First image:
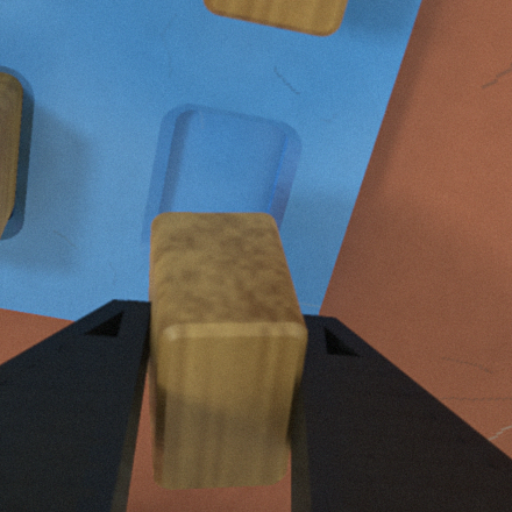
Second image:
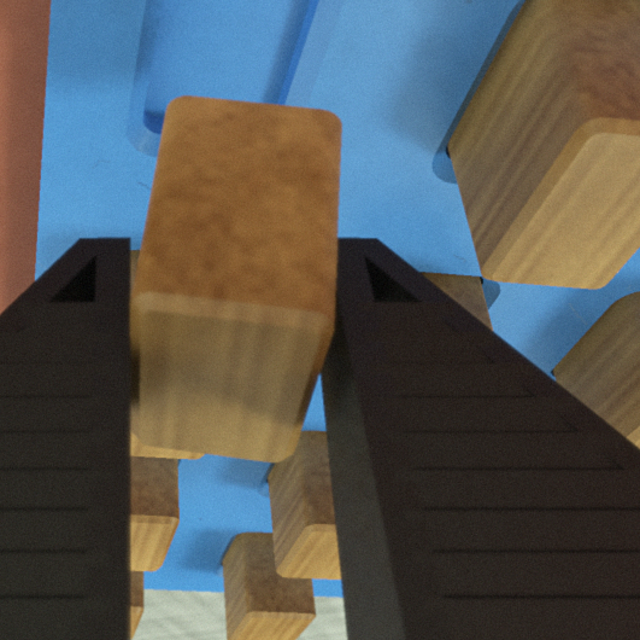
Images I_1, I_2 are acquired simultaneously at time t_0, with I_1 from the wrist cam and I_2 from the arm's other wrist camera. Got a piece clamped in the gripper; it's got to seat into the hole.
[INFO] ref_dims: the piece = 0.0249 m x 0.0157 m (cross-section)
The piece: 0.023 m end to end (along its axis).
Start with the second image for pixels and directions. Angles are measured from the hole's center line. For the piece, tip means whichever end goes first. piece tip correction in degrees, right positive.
-9

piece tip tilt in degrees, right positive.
9

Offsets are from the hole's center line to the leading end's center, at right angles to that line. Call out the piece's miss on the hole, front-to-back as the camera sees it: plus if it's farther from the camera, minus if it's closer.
-1 mm

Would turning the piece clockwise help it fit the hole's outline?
Yes.

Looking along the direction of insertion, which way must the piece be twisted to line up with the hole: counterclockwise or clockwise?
clockwise
